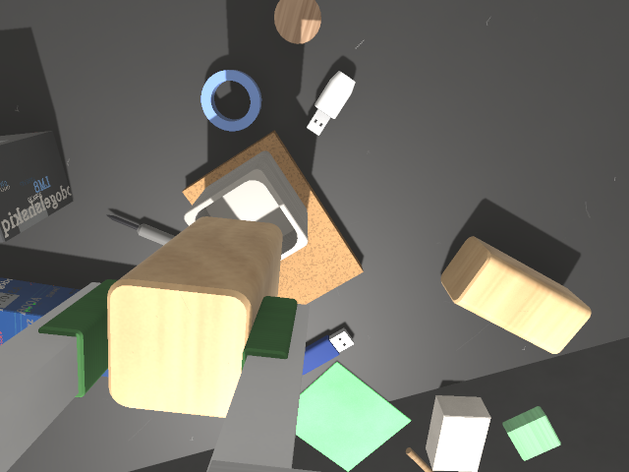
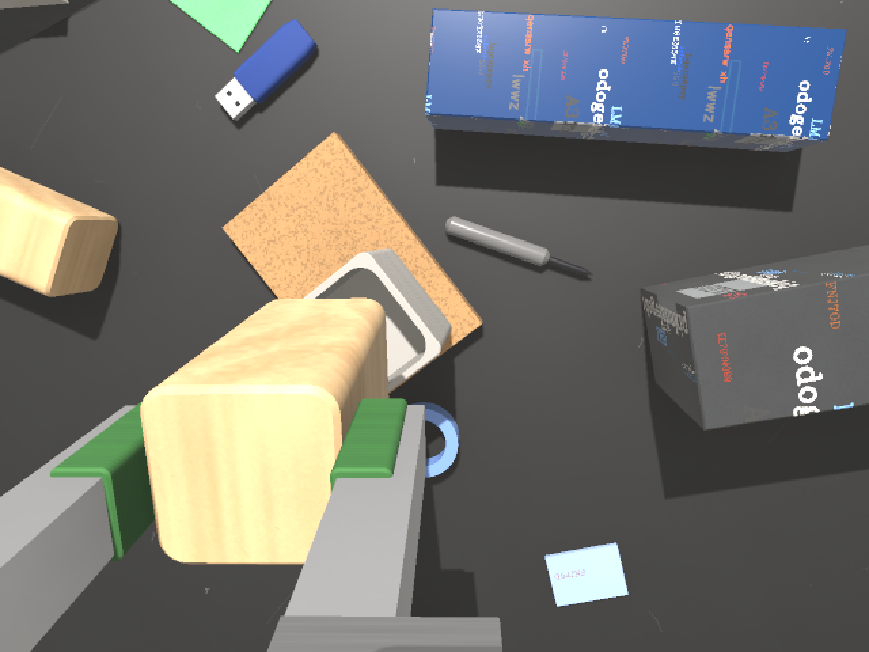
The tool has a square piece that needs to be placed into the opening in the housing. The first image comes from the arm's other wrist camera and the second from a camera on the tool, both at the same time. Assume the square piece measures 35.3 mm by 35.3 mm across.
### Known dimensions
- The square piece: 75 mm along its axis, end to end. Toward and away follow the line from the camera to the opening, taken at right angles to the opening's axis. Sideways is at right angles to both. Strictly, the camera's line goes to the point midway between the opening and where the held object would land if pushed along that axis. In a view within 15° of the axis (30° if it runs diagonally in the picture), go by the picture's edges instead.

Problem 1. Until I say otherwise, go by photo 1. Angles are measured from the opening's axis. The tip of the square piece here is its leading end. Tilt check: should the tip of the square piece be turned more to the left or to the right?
left

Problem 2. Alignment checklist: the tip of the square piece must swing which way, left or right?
left

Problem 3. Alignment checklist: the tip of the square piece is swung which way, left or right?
right

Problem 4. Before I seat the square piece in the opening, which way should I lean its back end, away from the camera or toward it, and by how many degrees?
Away from the camera, by 5 degrees.
